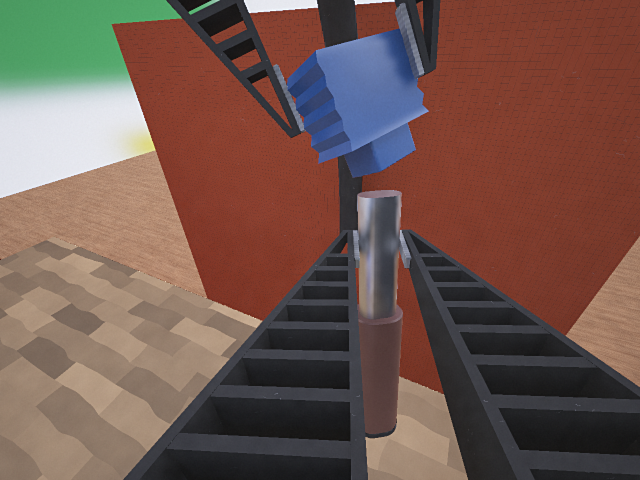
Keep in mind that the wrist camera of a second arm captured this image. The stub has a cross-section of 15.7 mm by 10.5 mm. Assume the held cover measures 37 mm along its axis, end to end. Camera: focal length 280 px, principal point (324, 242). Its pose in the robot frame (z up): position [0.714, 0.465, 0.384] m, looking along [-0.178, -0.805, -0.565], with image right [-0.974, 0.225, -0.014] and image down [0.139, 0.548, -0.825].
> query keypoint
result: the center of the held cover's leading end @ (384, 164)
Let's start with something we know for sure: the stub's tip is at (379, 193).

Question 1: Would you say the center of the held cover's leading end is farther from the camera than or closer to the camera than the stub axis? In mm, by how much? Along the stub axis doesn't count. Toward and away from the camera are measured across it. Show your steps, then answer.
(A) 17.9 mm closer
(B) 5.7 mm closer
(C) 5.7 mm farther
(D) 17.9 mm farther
Leading end at (384, 164), stub at (379, 193)
Gap along the axis ≈ 9.4 mm
Pushed straight on, it lands at (383, 190)
Its miss has a component of 3.6 px farther from the camera
Scale that way ≈ 0.63 px/mm
Offset = 3.6 / 0.63 = 5.7 mm
Answer: C
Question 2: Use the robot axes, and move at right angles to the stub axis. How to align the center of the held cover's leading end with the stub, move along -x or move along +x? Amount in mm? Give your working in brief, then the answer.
Move right ≈ -1.4 mm, along [-0.92, 0.39, 0.08]
Move farther from the camera ≈ -5.8 mm, along [-0.40, -0.90, -0.19]
x: -1.4 × -0.92 + -5.8 × -0.4 = 3.6 mm
Answer: +x, 3.6 mm
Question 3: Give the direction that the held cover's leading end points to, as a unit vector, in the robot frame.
[-0.33, 0.31, -0.89]
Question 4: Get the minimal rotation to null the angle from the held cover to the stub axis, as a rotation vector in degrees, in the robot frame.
[-7, -19, -4]
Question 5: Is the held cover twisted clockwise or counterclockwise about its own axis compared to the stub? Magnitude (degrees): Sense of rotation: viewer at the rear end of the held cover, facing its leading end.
Counterclockwise, 31°
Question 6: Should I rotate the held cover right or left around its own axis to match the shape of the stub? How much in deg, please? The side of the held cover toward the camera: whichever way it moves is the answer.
Left, 31°
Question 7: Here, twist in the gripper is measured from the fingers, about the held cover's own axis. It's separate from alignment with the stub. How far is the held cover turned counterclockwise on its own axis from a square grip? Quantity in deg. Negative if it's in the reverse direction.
31
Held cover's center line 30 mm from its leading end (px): (353, 77)
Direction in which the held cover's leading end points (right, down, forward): [0.40, 0.86, 0.31]
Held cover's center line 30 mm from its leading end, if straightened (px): (386, 67)
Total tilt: 21°
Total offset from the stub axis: 6.0 mm
